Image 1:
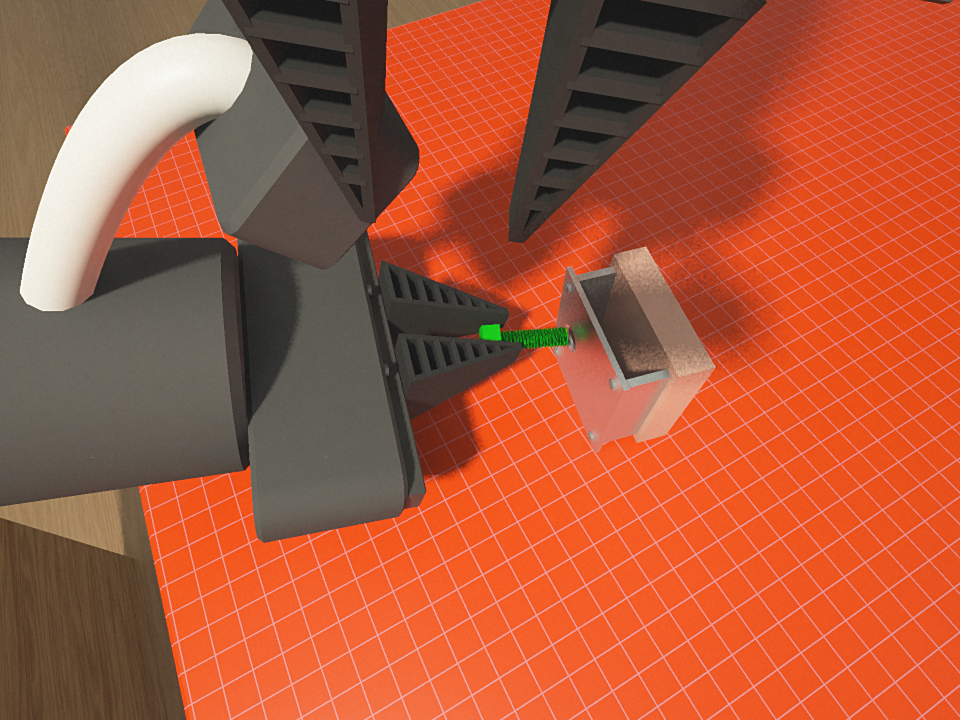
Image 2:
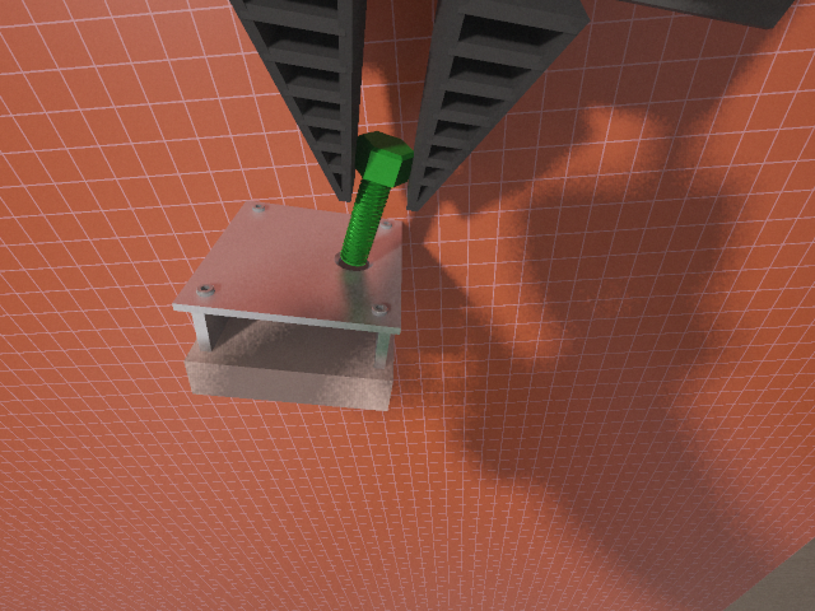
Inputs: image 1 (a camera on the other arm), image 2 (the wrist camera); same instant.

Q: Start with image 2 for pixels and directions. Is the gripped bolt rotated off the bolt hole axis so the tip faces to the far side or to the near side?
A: Far side

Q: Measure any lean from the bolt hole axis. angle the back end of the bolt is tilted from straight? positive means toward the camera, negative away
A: +3°

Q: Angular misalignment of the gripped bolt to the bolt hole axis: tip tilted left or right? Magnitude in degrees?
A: Left, 10°

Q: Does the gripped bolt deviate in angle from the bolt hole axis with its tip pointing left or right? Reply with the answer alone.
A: Left

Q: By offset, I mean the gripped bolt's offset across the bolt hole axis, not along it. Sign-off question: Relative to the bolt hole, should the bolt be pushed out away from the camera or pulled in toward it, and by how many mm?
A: Out away from the camera, 2.7 mm

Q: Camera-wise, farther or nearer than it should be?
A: Nearer

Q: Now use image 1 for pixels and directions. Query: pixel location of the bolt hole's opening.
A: [570, 338]

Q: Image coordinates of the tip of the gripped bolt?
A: [566, 336]

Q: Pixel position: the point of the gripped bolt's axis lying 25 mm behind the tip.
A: [503, 340]

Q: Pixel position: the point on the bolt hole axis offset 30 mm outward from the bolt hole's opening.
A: [498, 356]

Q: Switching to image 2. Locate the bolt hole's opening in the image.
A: [354, 259]

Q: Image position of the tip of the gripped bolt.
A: [353, 258]

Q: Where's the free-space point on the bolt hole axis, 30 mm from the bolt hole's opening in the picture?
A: [362, 157]

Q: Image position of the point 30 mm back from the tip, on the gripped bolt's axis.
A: [383, 159]

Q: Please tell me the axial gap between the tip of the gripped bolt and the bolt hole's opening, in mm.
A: 2.1 mm

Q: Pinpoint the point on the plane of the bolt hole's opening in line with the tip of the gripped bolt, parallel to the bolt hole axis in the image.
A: [352, 264]

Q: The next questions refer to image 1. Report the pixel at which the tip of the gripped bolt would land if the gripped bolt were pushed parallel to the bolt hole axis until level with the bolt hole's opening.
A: [571, 335]

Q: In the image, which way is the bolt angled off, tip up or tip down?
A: Tip down

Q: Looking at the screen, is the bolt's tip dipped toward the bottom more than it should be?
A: Yes
